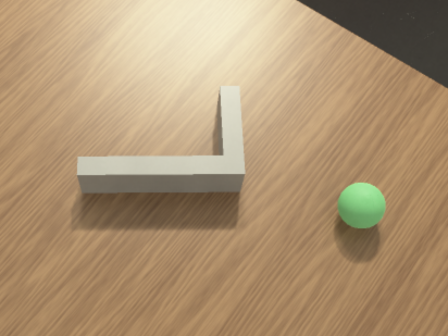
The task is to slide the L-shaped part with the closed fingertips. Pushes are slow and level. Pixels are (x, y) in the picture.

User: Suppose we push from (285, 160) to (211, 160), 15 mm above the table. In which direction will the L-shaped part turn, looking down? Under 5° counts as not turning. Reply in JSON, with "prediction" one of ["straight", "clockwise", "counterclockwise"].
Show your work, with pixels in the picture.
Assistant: In the picture, it goes mostly left.
The center of mass is at (184, 159).
The push's line passes through the center of mass.
Pushing left, through the center of mass, slides it with almost no turn.
Answer: {"prediction": "straight"}
